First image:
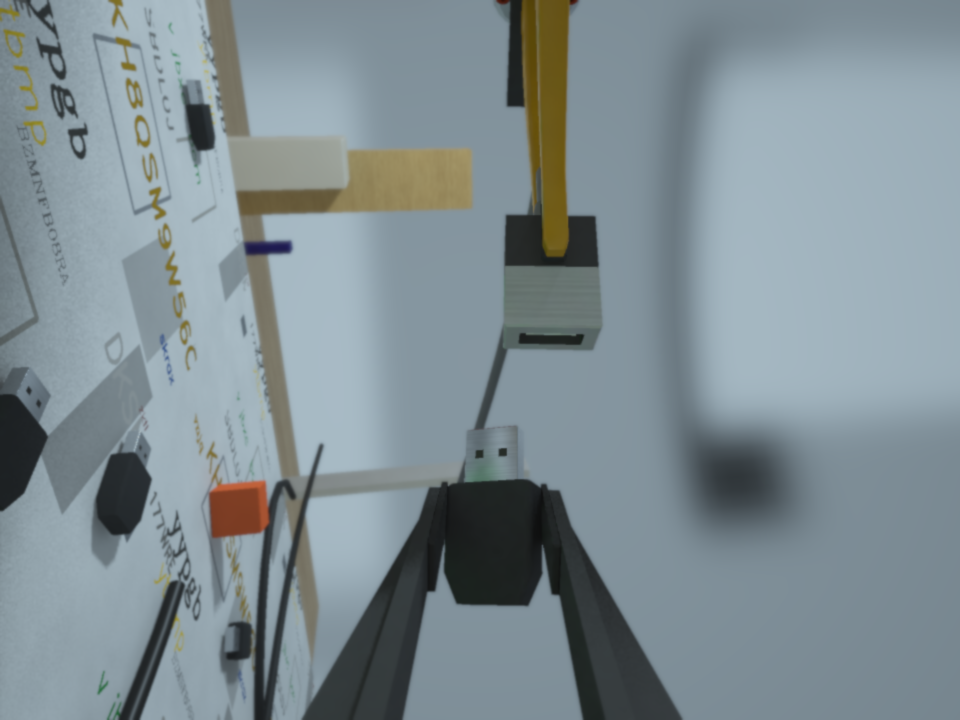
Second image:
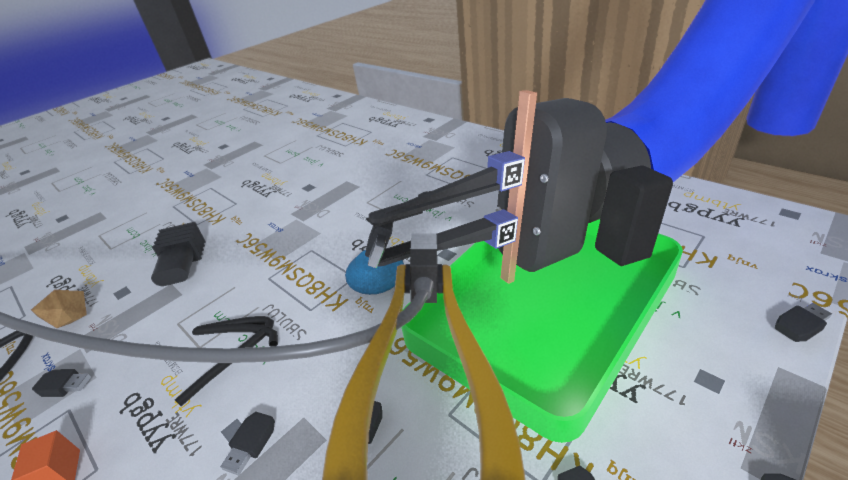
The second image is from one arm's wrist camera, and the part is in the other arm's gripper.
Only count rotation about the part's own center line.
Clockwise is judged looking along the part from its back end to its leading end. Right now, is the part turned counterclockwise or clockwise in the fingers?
counterclockwise

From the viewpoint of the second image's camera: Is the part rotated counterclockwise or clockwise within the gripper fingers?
clockwise

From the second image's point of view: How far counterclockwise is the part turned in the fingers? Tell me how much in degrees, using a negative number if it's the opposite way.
-21
